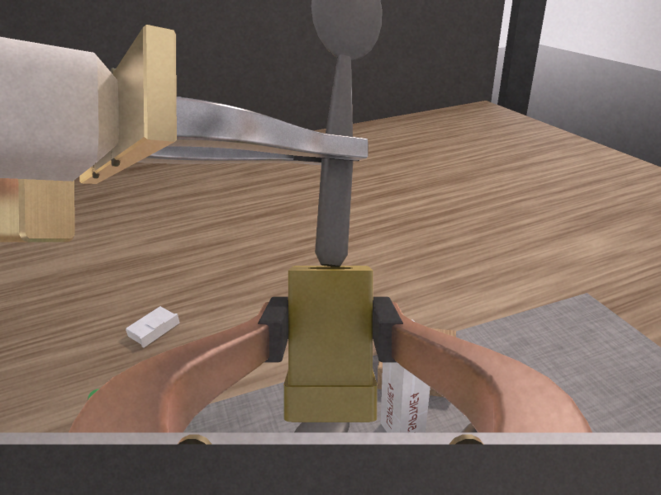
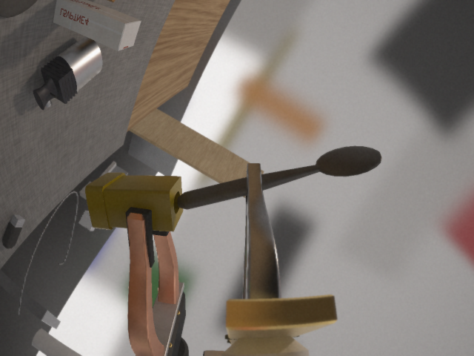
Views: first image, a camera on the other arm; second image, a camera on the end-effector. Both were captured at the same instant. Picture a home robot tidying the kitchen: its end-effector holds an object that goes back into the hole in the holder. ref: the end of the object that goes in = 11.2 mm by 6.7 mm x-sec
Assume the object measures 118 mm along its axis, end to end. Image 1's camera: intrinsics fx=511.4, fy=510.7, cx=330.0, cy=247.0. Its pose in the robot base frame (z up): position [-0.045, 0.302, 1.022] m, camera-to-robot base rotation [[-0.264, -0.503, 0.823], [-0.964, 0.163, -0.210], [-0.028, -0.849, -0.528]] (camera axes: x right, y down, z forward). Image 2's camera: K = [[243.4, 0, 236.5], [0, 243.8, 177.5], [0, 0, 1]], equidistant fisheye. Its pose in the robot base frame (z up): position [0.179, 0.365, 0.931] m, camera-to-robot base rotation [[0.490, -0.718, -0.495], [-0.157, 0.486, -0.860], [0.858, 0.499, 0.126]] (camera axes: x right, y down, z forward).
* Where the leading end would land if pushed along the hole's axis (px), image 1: (330, 268)
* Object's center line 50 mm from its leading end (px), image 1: (339, 126)
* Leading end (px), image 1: (330, 265)

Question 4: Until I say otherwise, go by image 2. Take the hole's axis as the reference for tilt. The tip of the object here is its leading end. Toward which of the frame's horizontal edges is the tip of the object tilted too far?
Toward the bottom edge

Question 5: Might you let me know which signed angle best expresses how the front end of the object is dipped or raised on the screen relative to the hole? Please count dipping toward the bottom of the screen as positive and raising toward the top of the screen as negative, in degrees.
+14°
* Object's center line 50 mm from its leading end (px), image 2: (270, 180)

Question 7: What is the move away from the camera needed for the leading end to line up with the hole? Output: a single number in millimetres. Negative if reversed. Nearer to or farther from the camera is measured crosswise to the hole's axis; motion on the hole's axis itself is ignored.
0.0
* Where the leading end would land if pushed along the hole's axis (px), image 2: (177, 202)
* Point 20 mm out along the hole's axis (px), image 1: (330, 207)

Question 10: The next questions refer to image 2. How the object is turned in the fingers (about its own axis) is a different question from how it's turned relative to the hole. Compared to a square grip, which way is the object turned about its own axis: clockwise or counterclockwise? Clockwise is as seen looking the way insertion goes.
Clockwise
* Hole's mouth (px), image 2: (177, 202)
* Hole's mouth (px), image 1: (330, 268)
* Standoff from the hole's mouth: 0.8 mm
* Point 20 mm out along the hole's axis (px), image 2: (214, 203)

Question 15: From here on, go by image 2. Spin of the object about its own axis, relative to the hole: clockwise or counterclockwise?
Counterclockwise
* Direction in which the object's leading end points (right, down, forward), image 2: [-0.97, 0.24, 0.00]
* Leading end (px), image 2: (178, 202)
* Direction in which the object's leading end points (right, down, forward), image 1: [-0.07, 0.98, -0.21]

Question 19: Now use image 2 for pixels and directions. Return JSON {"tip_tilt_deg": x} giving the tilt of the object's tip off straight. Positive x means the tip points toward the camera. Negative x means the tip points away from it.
{"tip_tilt_deg": -2}

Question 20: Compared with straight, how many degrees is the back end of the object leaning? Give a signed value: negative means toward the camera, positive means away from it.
-2°

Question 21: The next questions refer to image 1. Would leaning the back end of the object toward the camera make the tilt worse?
No

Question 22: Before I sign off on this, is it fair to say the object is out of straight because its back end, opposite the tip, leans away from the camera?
Yes

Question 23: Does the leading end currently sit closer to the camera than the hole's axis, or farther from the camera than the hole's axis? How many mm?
0.0 mm
